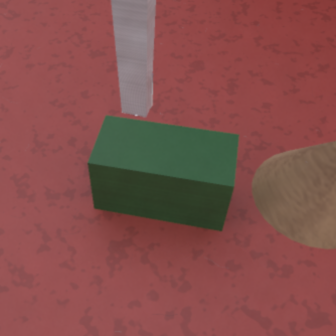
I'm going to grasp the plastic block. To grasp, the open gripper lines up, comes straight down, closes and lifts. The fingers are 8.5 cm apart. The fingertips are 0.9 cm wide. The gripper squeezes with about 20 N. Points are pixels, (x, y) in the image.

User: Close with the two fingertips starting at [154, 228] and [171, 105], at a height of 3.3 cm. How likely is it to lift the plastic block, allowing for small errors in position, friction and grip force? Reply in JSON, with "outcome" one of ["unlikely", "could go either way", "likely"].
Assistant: {"outcome": "likely"}
